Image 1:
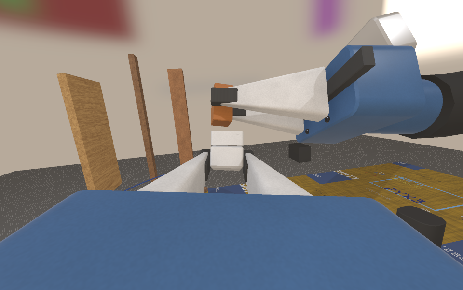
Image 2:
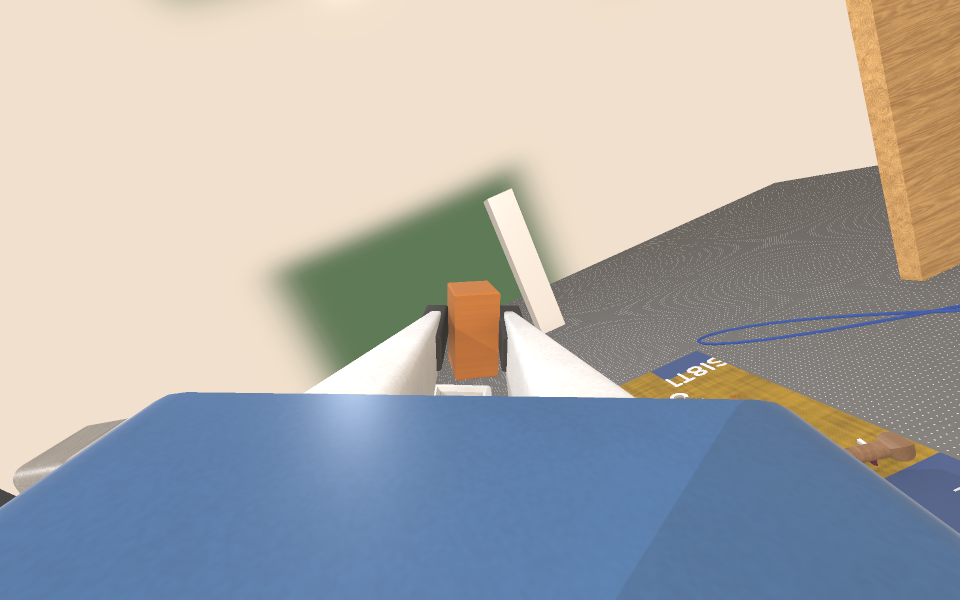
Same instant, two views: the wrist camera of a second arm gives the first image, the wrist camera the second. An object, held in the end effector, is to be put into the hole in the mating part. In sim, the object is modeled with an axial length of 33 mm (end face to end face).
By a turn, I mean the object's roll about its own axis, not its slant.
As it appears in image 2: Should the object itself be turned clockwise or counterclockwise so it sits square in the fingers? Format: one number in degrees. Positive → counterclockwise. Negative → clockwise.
-13.1
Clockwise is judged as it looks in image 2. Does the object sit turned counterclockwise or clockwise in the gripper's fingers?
Counterclockwise
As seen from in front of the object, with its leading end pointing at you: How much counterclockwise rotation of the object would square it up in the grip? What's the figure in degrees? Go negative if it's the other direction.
13.1
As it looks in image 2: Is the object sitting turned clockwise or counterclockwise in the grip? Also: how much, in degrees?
13.1° counterclockwise
